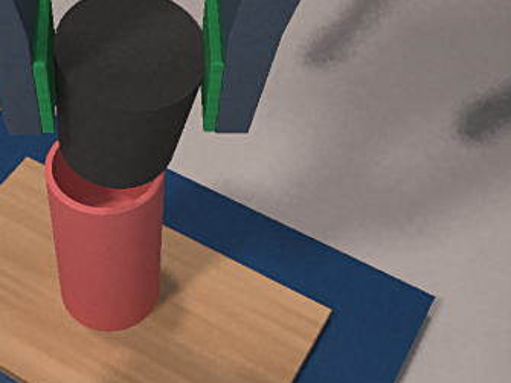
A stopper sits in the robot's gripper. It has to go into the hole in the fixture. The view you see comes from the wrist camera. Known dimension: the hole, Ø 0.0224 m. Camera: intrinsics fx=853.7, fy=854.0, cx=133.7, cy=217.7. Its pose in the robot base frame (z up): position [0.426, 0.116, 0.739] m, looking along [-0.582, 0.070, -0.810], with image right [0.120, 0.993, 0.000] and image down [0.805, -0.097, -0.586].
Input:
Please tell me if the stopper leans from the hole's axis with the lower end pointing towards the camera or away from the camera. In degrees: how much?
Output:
away, 8°
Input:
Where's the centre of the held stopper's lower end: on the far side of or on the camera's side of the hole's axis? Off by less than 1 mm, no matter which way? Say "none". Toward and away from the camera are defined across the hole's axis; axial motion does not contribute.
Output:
camera's side
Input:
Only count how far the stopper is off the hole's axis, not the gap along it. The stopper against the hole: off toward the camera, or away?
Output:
toward the camera
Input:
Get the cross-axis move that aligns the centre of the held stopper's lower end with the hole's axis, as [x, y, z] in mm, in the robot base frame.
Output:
[-16.5, -1.2, 0.0]
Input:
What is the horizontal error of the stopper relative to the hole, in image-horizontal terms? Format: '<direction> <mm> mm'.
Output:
right 2.5 mm
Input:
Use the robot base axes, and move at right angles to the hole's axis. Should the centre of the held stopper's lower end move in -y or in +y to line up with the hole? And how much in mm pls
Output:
-y, 1.2 mm
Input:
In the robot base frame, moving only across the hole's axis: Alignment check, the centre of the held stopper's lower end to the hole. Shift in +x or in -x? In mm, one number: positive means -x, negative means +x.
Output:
16.5
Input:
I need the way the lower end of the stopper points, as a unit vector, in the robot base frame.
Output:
[-0.14, -0.09, -0.99]
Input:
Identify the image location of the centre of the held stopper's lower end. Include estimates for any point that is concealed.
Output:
x=117, y=138
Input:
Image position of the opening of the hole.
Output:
x=104, y=165
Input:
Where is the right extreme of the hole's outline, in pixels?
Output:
x=157, y=163
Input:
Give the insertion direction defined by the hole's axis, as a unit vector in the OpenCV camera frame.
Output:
[0.00, 0.59, 0.81]
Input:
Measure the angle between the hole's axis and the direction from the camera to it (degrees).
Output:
39°
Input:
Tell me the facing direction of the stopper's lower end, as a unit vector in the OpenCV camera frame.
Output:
[-0.11, 0.47, 0.87]
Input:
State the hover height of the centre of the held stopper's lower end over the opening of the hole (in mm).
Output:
27.1 mm
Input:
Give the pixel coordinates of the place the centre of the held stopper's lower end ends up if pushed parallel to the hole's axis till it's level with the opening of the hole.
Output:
x=119, y=228
